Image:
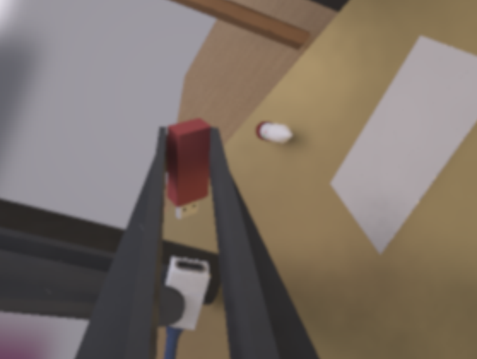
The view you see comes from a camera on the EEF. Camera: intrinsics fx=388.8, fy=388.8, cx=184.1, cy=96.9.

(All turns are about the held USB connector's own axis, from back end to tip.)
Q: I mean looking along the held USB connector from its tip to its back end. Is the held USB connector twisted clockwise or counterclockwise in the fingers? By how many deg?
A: clockwise, 30°
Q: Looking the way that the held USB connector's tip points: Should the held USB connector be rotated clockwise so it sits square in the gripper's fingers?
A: yes
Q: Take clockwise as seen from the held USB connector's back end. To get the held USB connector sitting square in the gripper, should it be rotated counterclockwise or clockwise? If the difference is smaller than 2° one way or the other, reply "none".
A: clockwise
